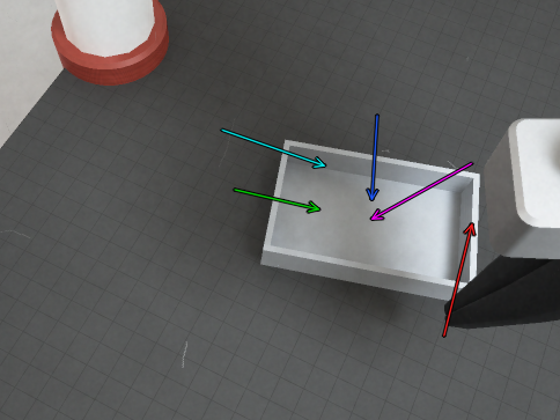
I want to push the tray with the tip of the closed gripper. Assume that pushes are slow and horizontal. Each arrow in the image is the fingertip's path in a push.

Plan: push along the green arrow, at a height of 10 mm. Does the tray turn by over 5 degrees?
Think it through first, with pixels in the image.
The push goes from (234, 189) to (318, 209).
In the image, it goes mostly right.
The center of mass is at (368, 222).
The push's line passes through the center of mass.
Pushing right, through the center of mass, slides it with almost no turn.
Answer: No
